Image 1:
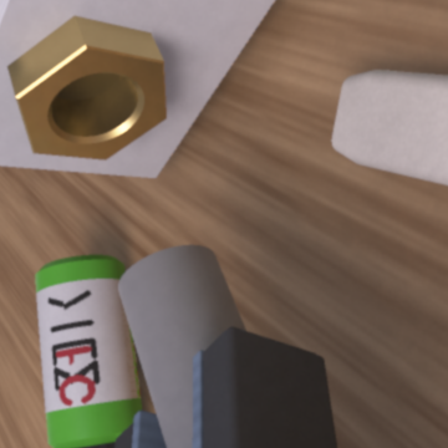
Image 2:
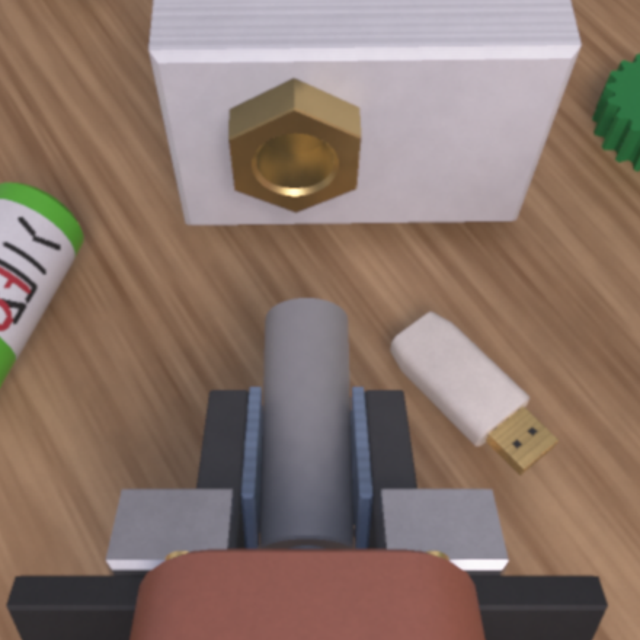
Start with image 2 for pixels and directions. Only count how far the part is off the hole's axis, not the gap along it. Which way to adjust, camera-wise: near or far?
Near.
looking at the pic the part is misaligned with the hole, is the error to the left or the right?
to the right
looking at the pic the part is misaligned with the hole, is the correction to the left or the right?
to the left
